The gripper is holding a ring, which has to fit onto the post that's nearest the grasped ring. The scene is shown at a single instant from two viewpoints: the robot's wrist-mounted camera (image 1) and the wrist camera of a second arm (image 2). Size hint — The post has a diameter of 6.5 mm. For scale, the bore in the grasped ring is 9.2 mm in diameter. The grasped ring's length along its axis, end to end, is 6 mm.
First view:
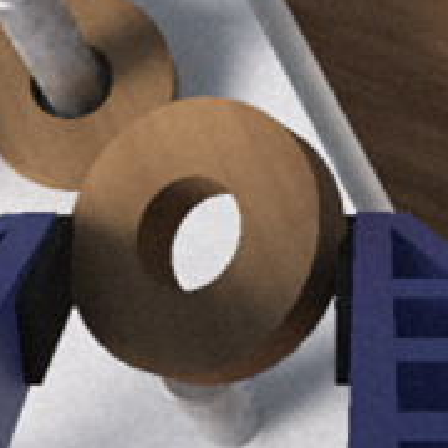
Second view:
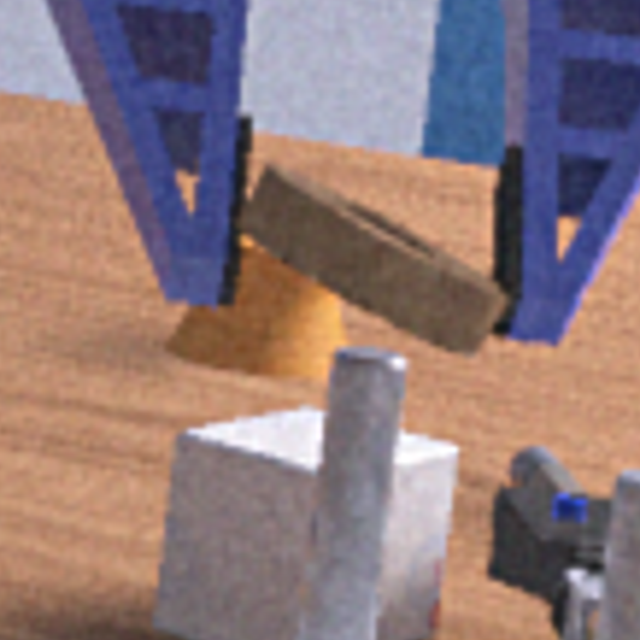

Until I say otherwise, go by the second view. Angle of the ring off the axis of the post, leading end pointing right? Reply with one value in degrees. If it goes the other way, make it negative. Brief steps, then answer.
Leading end at (354, 290)
10 mm back along its center line: (412, 183)
If it were straight, that would be at (369, 169)
The difference has a component of 45.3 px right
At about 12.26 px/mm, that's 45.3 / 12.26 = 3.7 mm
Its back end leans asin(3.7 / 10) = 22° that way, so its leading end points left
So: -22

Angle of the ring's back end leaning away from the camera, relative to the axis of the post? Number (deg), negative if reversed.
3

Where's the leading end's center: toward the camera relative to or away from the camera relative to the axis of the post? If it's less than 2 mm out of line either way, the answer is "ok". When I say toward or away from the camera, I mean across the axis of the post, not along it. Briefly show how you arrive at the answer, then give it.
The second view: leading end at (354, 290), post at (370, 352)
The first view: leading end at (222, 248), post at (194, 367)
Let g be the gap along the axis, d the offset away from the second view's camera, and s the offset to the right in the second view
s ≈ -1.9 mm
In the second view it looks 4.9 mm out along the axis: 0.98 g + 0.18 d = 4.9
In the first view it looks 6.5 mm out along the axis: 0.21 g - 0.72 d + 0.66 s = 6.5
Solving: g = 6.6 mm, d = -8.8 mm
So: toward
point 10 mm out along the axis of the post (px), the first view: (178, 346)
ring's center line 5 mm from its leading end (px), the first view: (192, 234)
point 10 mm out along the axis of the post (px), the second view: (384, 237)
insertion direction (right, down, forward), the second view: [-0.12, 0.99, 0.03]
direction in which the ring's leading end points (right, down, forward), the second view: [-0.48, 0.88, 0.02]
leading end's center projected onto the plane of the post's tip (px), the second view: (345, 369)
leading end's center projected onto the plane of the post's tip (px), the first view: (229, 267)

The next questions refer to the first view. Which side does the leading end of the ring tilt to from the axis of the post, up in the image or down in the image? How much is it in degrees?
up, 1 degree
